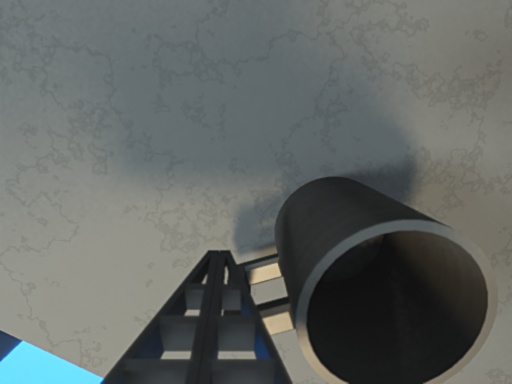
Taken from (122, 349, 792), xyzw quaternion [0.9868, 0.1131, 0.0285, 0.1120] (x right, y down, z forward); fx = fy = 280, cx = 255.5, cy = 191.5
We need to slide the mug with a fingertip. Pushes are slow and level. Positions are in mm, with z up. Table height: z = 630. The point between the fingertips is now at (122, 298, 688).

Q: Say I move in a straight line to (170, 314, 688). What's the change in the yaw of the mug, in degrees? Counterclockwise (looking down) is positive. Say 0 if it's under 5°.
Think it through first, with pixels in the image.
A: The push goes from (219, 254) to (345, 241).
In the image, it goes mostly right.
The center of mass is at (338, 260). Projected to the push's height, it's at (356, 287).
The push's line passes above the center of mass.
Pushing right, above the center of mass, turns it clockwise.
Answer: -22
